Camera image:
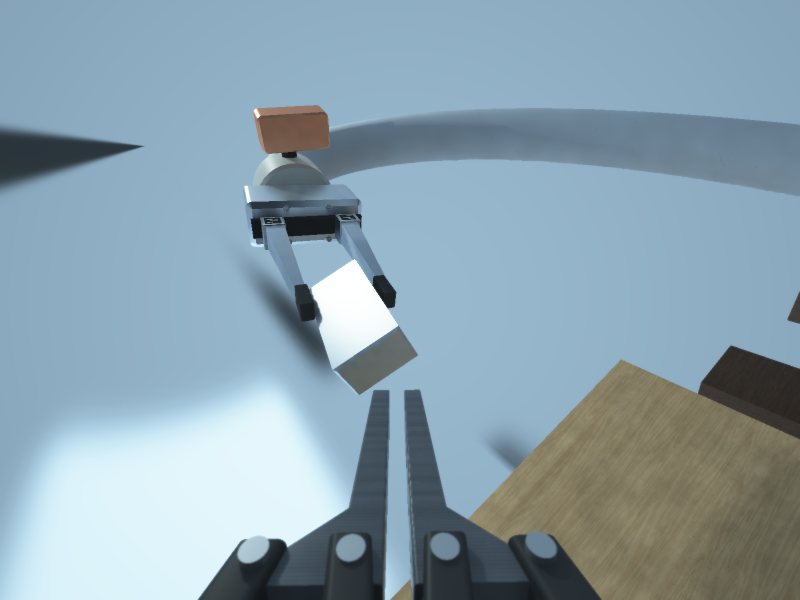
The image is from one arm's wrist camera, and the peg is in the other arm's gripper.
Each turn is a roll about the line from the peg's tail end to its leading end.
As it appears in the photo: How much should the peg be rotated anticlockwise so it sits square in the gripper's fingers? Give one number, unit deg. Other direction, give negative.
-32
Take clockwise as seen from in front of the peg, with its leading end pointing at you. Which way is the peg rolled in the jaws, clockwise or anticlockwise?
Anticlockwise
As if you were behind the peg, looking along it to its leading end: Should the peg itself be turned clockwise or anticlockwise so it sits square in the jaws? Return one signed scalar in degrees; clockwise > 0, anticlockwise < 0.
-32
